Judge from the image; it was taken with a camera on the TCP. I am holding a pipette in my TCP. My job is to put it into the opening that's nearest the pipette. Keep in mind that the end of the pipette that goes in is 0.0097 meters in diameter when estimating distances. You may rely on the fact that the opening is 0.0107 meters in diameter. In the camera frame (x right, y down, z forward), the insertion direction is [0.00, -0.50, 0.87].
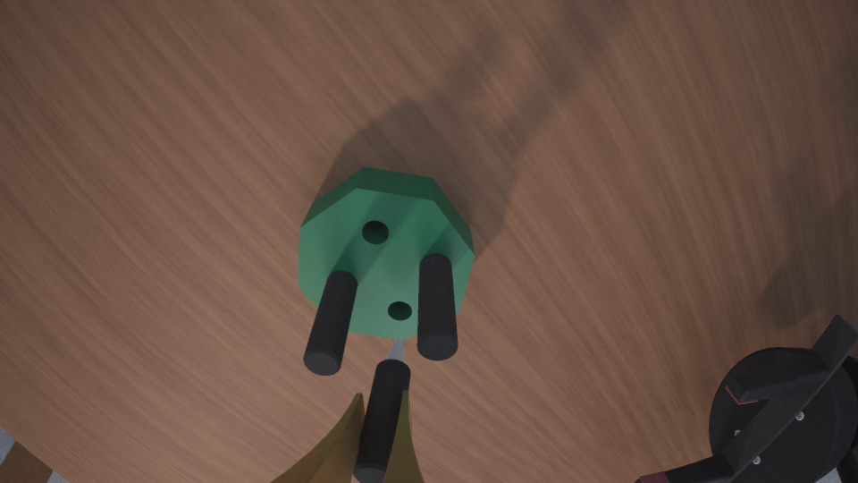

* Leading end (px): (399, 337)
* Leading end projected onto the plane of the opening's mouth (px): (401, 313)
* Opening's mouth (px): (399, 311)

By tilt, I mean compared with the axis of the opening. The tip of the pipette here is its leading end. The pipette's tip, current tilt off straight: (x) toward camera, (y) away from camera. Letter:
y

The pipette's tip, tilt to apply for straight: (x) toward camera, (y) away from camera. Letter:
x
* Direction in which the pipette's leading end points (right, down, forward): [0.07, -0.46, 0.88]
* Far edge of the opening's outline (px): (399, 320)

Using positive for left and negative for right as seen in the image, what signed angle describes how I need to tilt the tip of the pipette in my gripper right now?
4°

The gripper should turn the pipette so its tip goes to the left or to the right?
So the tip goes to the left.

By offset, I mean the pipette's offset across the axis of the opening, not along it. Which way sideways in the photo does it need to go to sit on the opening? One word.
left

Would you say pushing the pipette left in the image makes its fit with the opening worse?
No
